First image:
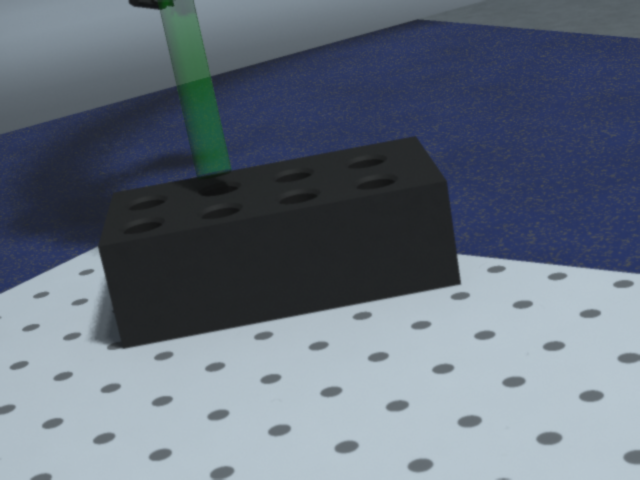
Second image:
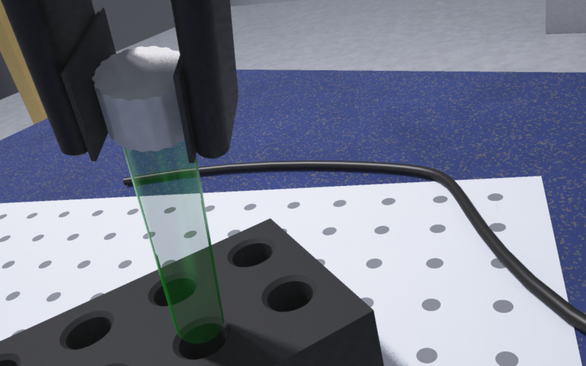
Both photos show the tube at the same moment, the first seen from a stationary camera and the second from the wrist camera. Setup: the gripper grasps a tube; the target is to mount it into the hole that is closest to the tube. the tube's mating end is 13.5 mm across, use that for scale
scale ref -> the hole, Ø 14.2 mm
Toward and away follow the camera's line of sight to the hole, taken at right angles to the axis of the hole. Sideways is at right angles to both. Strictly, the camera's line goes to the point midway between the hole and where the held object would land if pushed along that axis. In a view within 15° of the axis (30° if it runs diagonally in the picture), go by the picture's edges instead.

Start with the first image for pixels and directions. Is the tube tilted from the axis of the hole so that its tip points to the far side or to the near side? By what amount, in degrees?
near side, 21°
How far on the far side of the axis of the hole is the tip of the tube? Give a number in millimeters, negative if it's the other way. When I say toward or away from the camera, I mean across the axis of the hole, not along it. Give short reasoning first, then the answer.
The first image: tip at (214, 175), hole at (219, 188)
The second image: tip at (200, 323), hole at (201, 337)
Let g be the gap along the axis, d the offset away from the first image's camera, and s the offset to the right in the first image
s ≈ -0.8 mm
In the first image it looks 5.2 mm out along the axis: 0.96 g + 0.27 d = 5.2
In the second image it looks 3.6 mm out along the axis: 0.78 g - 0.62 d - 0.1 s = 3.6
Solving: g = 5.2 mm, d = 0.8 mm
So: 0.8
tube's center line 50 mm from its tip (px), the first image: (186, 48)
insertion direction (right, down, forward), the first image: [0.17, 0.93, 0.33]
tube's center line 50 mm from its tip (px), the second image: (171, 199)
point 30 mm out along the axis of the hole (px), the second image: (169, 251)
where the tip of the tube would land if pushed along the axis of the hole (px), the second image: (205, 337)
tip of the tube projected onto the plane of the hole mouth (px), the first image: (217, 188)
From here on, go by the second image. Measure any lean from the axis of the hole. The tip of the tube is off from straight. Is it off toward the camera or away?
away
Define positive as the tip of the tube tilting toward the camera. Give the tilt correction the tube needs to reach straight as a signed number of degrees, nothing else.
20
